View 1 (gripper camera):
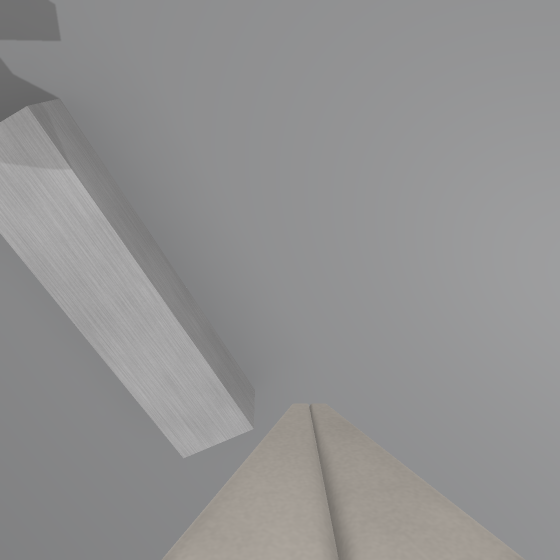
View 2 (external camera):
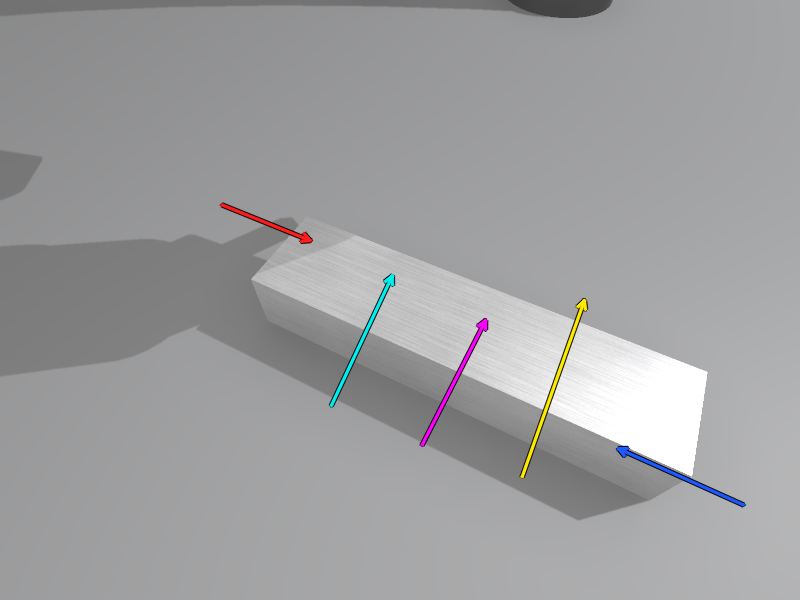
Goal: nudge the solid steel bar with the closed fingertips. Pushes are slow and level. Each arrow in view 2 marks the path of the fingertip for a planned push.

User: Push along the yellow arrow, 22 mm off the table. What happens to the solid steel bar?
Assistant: It slides, and turns counterclockwise by about 40° (seen from above).
